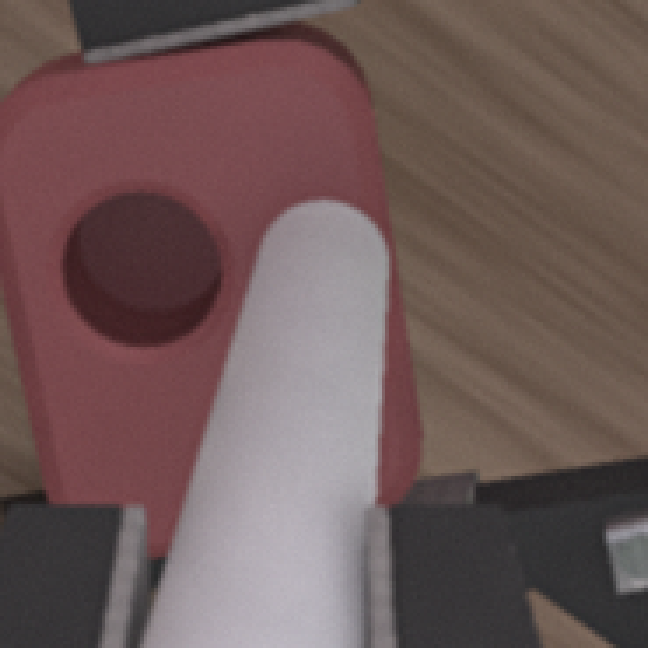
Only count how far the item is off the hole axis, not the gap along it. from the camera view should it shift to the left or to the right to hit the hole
to the left
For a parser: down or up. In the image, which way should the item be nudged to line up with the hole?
down
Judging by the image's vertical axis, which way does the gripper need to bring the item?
Down
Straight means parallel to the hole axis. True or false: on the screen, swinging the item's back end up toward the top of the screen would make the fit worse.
False
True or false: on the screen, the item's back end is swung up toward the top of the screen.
False
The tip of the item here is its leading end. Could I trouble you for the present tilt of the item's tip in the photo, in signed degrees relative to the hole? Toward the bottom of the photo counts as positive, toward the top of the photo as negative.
-2°
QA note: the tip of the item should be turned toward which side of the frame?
Left
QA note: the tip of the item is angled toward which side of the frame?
Right
